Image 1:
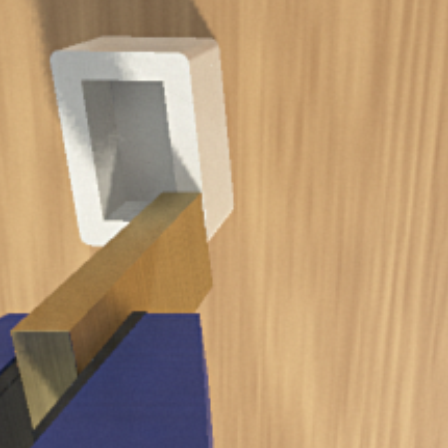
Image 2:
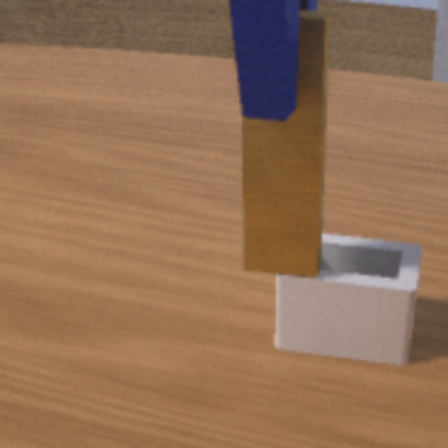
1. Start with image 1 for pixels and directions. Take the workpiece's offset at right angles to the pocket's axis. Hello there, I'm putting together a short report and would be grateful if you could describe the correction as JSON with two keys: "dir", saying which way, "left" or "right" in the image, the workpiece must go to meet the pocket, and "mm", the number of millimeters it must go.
{"dir": "left", "mm": 8.0}

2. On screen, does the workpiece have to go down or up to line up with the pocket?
Up

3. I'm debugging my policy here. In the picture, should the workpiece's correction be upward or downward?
Upward

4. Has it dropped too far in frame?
Yes
